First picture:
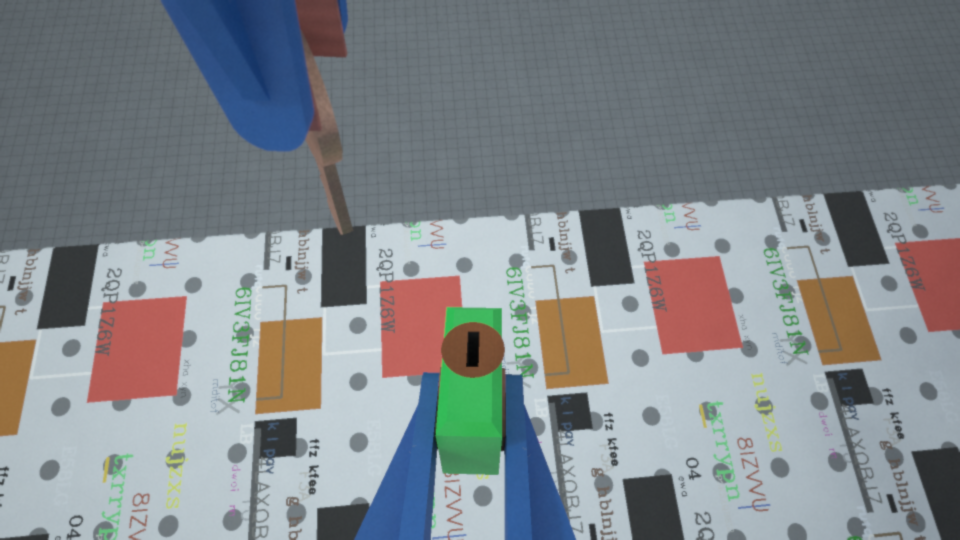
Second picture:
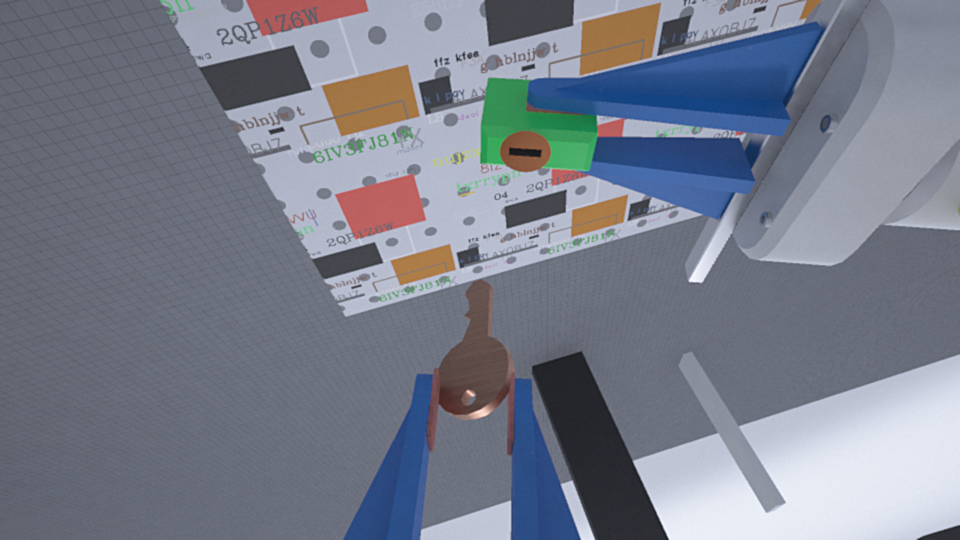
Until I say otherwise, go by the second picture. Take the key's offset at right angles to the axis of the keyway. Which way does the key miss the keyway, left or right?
left
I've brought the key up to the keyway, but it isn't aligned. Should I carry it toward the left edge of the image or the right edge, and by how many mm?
The right edge, 9.7 mm
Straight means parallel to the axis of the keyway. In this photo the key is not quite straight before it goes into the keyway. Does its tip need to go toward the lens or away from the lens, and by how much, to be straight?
Toward the lens, 2°
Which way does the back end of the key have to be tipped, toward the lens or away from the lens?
Away from the lens
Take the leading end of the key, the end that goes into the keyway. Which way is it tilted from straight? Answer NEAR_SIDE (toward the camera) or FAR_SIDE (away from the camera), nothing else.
FAR_SIDE
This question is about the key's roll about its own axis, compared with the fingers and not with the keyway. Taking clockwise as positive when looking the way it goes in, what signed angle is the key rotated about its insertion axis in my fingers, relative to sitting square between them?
-30°
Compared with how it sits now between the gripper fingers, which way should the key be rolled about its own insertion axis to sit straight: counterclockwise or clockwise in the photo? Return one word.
clockwise
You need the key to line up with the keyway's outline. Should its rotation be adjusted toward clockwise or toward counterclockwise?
It should be adjusted toward clockwise.
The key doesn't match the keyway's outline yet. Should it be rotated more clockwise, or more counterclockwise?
It should be rotated more clockwise.
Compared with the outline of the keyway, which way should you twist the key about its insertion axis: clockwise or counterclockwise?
Twist it clockwise.
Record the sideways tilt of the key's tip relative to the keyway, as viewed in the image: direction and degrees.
Left, 3°
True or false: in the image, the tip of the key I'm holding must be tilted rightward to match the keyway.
True
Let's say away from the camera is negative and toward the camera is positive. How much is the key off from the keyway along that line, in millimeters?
-26.1 mm
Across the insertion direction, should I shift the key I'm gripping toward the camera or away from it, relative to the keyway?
I should shift it toward the camera.
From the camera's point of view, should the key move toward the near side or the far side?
Toward the near side.
